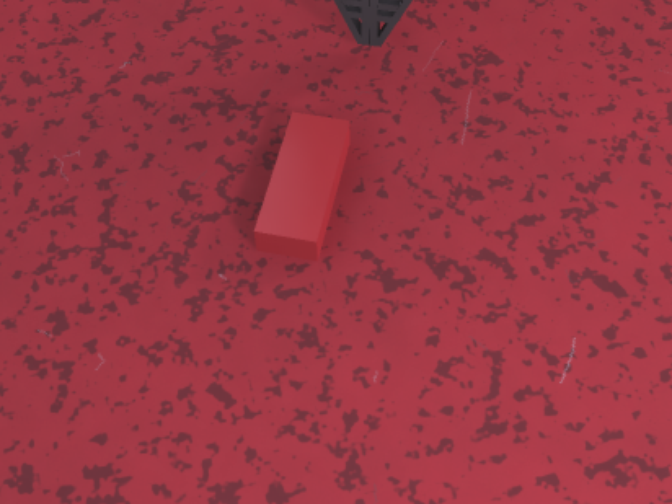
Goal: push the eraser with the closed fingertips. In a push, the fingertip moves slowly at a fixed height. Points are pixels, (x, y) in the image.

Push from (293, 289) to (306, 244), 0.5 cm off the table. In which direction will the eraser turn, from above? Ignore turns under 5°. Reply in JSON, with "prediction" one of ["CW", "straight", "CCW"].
{"prediction": "straight"}
